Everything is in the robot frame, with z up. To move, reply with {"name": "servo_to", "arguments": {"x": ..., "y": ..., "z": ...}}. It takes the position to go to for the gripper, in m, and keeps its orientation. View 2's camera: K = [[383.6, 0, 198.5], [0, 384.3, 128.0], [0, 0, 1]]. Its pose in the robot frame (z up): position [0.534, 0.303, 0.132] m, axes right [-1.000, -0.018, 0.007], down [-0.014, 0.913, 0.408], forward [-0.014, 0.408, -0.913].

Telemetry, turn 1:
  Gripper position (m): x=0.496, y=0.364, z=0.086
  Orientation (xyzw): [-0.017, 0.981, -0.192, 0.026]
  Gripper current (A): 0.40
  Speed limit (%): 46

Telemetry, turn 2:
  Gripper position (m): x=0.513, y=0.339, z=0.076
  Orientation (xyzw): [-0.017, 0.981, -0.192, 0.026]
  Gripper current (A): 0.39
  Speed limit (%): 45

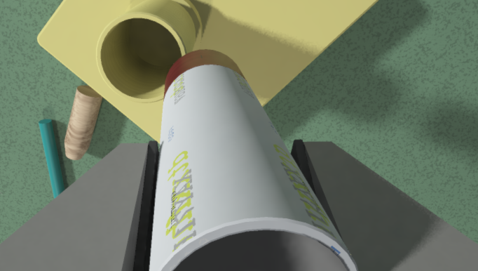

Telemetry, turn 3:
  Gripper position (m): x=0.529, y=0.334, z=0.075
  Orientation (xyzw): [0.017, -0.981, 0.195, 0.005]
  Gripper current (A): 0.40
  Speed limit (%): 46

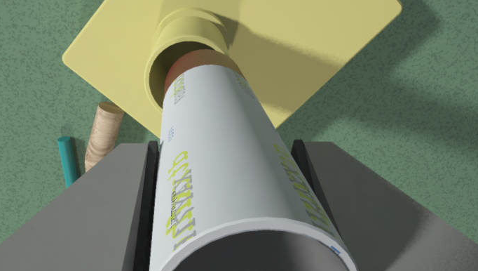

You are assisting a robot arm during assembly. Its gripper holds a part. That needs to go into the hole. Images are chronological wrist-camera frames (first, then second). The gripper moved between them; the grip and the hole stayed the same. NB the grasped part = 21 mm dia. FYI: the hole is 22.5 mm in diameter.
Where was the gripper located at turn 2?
x=0.513, y=0.339, z=0.076

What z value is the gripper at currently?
0.075 m

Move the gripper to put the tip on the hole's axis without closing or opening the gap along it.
{"name": "servo_to", "arguments": {"x": 0.533, "y": 0.334, "z": 0.075}}
